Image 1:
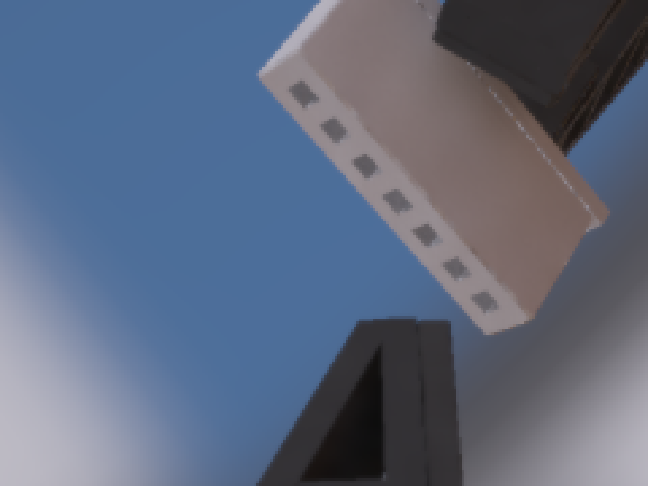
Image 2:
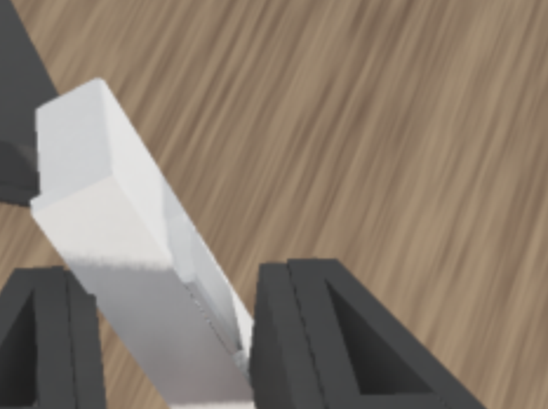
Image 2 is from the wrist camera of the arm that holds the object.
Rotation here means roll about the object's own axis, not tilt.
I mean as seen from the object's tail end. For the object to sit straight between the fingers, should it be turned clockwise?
Yes
